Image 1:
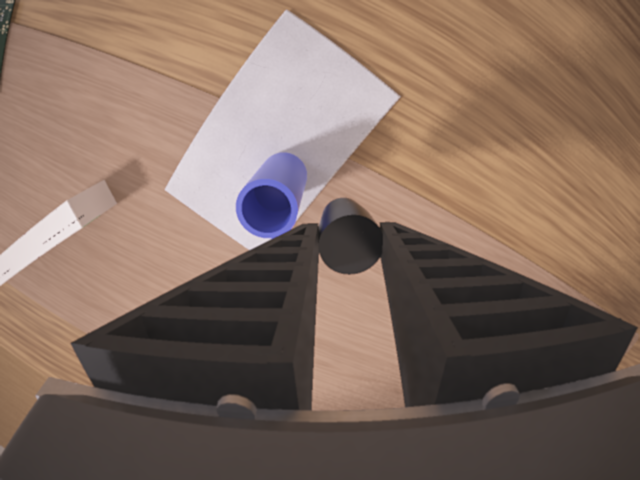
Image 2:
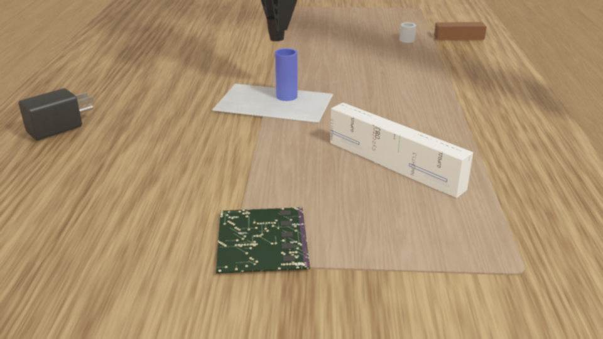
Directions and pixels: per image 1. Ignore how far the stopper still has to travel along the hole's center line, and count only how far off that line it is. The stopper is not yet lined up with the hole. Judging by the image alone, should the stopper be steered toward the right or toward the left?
Toward the left

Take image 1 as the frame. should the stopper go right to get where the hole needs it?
no

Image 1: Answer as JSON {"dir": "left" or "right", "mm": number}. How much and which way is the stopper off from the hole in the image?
{"dir": "right", "mm": 28.3}

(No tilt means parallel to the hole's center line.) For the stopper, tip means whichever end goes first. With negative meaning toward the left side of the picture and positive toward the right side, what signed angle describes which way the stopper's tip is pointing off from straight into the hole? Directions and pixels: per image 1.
-5°

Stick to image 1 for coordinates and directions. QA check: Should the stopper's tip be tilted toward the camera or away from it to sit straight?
The tip should be tilted 2° toward the camera.

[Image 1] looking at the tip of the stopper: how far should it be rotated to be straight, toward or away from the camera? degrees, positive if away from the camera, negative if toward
-2°
